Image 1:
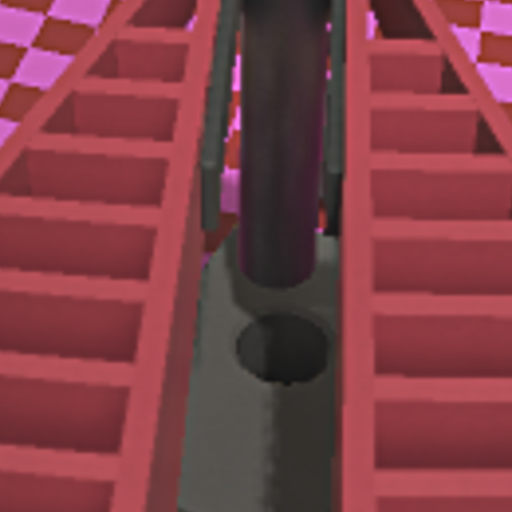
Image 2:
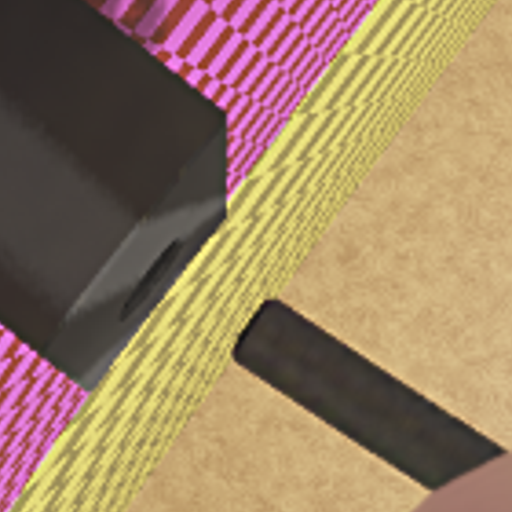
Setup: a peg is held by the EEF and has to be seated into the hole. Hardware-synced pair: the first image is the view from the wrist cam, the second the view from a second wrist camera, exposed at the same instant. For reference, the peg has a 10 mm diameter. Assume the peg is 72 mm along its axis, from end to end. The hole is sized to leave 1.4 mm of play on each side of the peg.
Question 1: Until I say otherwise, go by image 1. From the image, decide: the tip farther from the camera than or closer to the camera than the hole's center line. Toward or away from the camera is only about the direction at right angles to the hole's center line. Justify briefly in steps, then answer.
Image 1: tip at (277, 265), hole at (284, 344)
Image 2: tip at (248, 324), hole at (153, 277)
Let g be the gap along the axis, d the offset away from image 1's camera, and s the offset to the right in image 1
s ≈ -2.2 mm
In image 1 it looks 10.2 mm out along the axis: 0.63 g + 0.77 d + 0.01 s = 10.2
In image 2 it looks 13.4 mm out along the axis: 0.99 g + 0.14 d + 0.04 s = 13.4
Solving: g = 13.3 mm, d = 2.4 mm
=> farther

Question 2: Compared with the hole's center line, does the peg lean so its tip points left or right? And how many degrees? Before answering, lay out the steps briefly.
Tip at (277, 265)
30 mm back along its center line: (282, 93)
If it were straight, that would be at (297, 94)
The difference has a component of 14.4 px left
At about 8.6 px/mm, that's 14.4 / 8.6 = 1.7 mm
Its tail end leans asin(1.7 / 30) = 3° that way, so its tip points right
=> right, 3 degrees
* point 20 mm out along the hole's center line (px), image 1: (297, 245)
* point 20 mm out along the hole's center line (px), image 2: (276, 372)
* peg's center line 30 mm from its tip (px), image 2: (442, 453)
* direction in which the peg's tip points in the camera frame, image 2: [-0.83, -0.56, -0.06]
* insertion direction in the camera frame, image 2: [-0.80, -0.60, -0.06]
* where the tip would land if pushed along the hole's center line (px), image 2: (167, 261)
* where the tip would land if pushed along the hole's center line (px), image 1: (269, 330)
